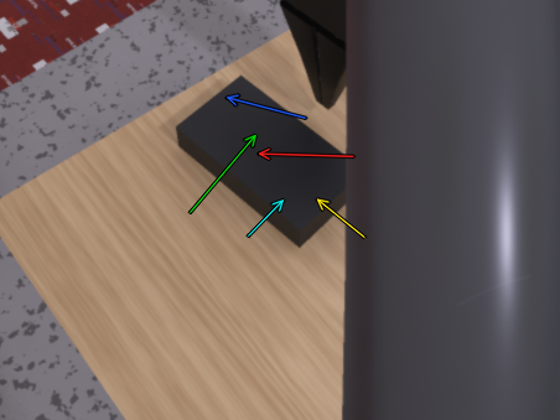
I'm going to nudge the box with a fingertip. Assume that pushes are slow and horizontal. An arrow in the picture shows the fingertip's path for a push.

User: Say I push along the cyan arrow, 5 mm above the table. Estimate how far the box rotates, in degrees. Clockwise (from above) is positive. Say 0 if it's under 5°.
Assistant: -13
